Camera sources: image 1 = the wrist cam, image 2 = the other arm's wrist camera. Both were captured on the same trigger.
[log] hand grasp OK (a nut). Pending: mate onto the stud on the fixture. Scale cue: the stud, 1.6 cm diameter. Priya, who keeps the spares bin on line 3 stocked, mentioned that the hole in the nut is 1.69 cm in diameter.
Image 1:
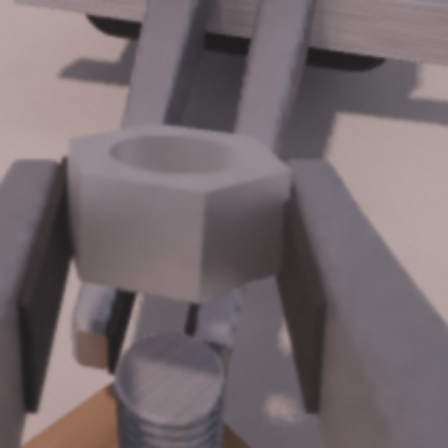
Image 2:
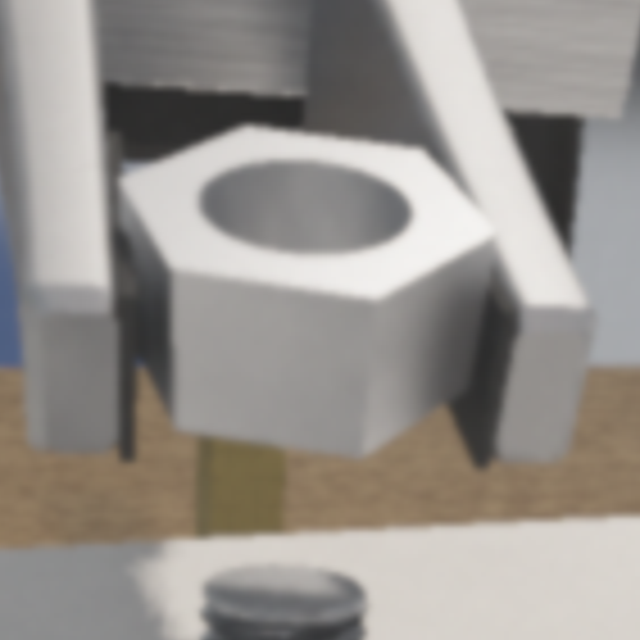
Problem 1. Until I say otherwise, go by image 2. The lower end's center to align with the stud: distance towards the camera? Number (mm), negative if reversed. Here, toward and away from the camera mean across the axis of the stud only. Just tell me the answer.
-2.9

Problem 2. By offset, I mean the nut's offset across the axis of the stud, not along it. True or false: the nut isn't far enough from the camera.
True

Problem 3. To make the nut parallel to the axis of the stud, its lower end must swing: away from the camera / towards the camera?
towards
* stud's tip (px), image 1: (169, 372)
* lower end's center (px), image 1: (170, 253)
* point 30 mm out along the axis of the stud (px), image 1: (169, 213)
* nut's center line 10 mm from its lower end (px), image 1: (174, 180)
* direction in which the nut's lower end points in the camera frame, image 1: [-0.05, 0.97, 0.24]
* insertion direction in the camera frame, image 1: [0.00, 0.81, 0.58]
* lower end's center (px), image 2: (298, 363)
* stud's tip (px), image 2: (285, 586)
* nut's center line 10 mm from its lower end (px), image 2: (304, 249)
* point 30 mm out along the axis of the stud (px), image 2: (299, 239)
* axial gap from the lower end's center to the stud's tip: 20.4 mm
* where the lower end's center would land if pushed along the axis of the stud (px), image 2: (289, 596)
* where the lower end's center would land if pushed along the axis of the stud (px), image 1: (170, 355)

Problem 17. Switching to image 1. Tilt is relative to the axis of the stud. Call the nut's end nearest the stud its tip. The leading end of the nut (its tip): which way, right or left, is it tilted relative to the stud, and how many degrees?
Left, 3°
